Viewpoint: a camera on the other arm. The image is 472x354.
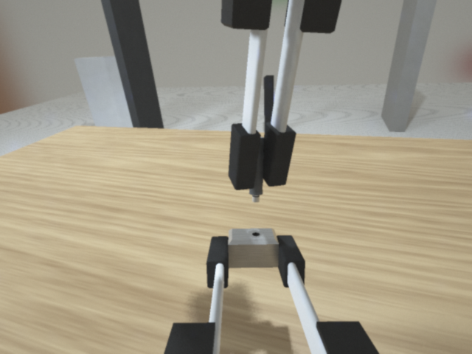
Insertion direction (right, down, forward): [0.02, 0.96, 0.28]
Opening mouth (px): [256, 234]
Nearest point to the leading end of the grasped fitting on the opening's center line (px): [256, 201]
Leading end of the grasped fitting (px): [255, 201]
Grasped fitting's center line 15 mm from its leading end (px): [256, 173]
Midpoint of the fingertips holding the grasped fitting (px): [256, 180]
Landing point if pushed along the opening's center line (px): [255, 234]
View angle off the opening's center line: 62°
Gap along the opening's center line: 19.1 mm
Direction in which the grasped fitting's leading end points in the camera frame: [0.01, 0.97, 0.24]
